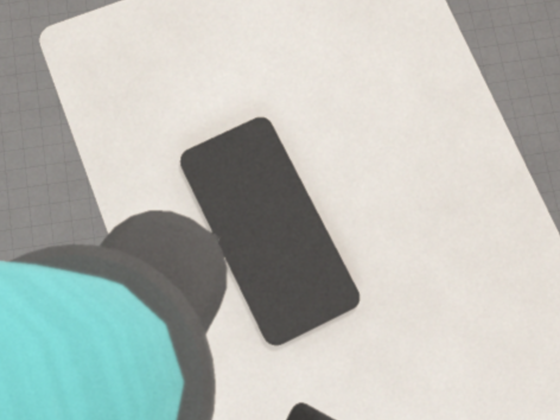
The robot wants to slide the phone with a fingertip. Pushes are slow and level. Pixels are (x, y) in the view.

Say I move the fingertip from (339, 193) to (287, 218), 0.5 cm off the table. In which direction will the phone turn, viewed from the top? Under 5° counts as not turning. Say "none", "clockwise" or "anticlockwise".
none

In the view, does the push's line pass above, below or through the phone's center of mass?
Through it

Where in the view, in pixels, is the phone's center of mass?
(267, 228)

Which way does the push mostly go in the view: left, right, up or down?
left
